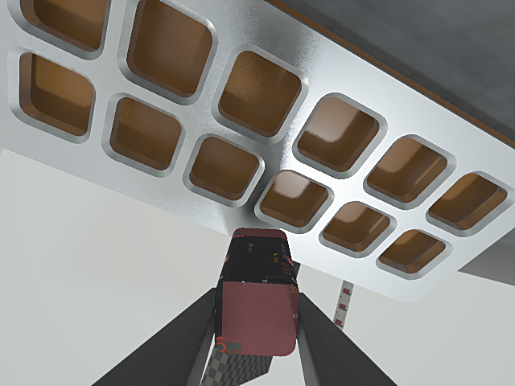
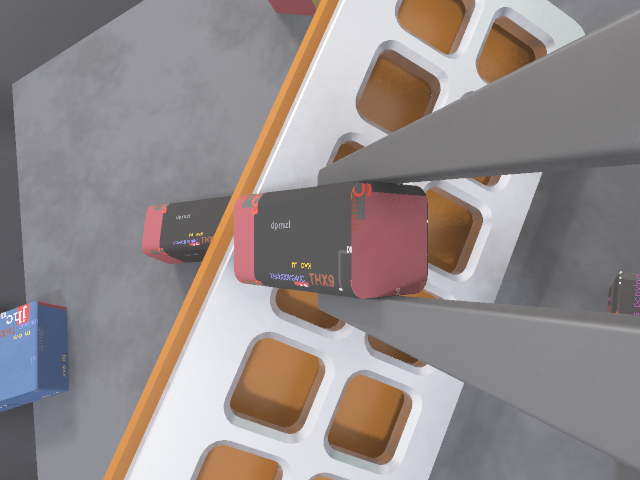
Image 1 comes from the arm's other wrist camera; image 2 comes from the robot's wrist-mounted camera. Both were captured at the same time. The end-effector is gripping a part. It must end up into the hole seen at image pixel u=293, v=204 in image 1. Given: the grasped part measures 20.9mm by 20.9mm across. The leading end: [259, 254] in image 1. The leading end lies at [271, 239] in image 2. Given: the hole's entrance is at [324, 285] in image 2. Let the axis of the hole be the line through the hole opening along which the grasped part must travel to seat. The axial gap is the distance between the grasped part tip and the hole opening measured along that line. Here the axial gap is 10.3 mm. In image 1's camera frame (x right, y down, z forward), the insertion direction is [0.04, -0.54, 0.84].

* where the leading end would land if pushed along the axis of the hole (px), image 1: [259, 236]
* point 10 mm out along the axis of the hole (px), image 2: [337, 288]
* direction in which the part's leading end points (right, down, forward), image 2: [-0.64, 0.00, 0.77]
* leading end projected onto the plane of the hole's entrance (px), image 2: [262, 239]
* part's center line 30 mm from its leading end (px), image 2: [357, 239]
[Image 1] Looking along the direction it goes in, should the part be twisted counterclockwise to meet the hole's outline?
No.
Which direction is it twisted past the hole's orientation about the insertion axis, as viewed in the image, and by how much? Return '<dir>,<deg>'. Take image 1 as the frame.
counterclockwise,24
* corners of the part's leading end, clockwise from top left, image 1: [232, 227], [287, 229], [284, 279], [231, 277]
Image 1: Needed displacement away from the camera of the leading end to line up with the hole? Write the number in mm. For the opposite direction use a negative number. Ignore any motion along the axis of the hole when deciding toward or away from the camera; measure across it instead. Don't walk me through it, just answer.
-16.0
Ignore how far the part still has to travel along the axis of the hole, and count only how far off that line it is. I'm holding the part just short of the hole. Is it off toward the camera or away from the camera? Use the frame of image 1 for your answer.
It's off away from the camera.
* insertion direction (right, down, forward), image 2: [-0.32, 0.00, 0.95]
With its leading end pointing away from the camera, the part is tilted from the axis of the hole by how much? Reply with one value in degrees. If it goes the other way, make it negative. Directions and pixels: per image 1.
21
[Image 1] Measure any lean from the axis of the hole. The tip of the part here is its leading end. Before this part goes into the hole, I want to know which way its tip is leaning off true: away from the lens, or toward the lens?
Away from the lens
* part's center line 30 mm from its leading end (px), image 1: [257, 298]
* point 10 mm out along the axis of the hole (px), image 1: [295, 220]
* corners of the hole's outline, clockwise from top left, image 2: [304, 231], [373, 263], [343, 337], [272, 307]
